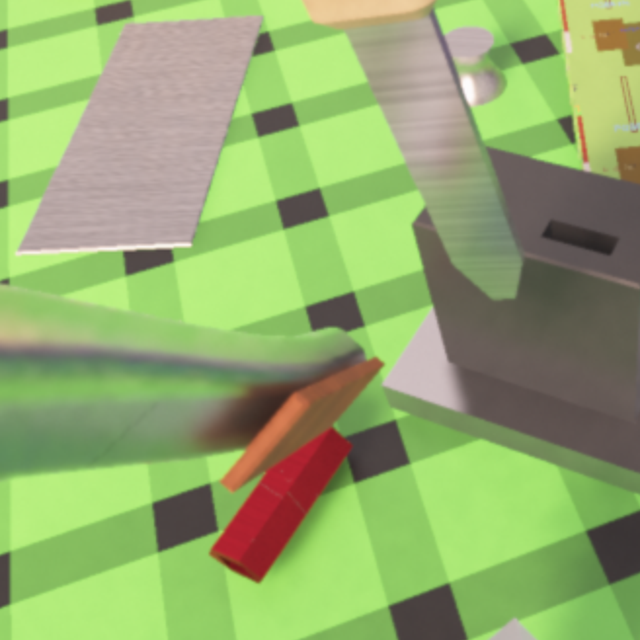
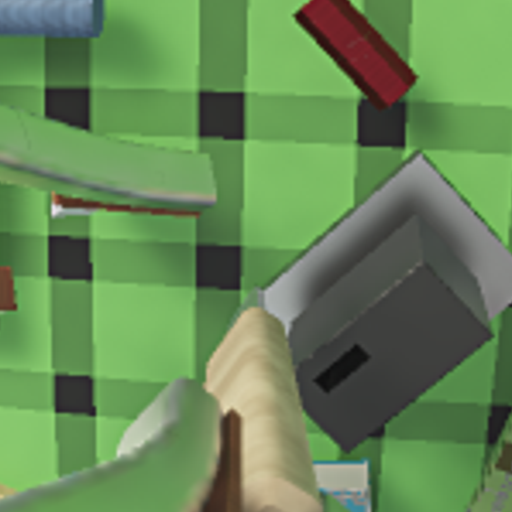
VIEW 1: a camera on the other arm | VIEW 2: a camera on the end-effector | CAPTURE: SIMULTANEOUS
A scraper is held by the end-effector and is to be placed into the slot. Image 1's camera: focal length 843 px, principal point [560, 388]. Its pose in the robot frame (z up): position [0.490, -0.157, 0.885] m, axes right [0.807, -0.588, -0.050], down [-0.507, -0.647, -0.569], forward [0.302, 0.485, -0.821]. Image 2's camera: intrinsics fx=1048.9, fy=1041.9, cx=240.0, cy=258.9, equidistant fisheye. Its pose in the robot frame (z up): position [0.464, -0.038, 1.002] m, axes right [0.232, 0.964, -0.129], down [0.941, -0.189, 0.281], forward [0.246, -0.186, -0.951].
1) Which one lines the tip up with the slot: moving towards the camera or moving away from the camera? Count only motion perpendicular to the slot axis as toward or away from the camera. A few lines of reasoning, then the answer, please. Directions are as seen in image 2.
Image 2: tip at [245, 302], slot at [342, 368]
Image 1: tip at [504, 296], slot at [580, 237]
Let g be the gap along the axis, d the offset away from image 2's camera, and s the offset to the right in image 2
s ≈ -24.7 mm
In image 2 it looks -12.4 mm out along the axis: 0.38 g + 0.92 d + 0.12 s = -12.4
In image 1 it looks -8.4 mm out along the axis: 0.71 g + 0.13 d + 0.7 s = -8.4
Solving: g = 15.6 mm, d = -16.7 mm
So: Away
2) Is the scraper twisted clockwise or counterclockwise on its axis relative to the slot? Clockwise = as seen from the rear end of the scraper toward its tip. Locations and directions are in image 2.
Counterclockwise
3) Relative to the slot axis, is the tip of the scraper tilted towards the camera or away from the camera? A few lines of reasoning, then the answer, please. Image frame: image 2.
If it were straight, the scraper would be seen about 20° from end-on
It's seen about 10° from end-on
Its rear end leans 20 - 10 = 10° towards the camera, so its tip points away from the camera
So: Away
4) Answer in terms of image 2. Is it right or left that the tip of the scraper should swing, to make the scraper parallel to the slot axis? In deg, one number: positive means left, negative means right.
-6
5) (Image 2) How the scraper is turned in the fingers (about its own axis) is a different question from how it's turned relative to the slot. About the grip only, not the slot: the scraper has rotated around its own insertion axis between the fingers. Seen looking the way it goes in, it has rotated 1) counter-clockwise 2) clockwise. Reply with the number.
1
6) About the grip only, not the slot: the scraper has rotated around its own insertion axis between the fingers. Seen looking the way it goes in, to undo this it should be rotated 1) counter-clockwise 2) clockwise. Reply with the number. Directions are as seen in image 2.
2
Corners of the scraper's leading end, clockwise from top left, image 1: [493, 294], [516, 294], [515, 298], [492, 299]
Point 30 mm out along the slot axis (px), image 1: [574, 99]
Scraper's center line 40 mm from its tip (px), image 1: [405, 60]
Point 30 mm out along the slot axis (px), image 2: [336, 422]
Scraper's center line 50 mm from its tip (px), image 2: [246, 353]
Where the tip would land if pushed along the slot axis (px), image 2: [253, 280]
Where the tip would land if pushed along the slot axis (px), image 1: [514, 358]
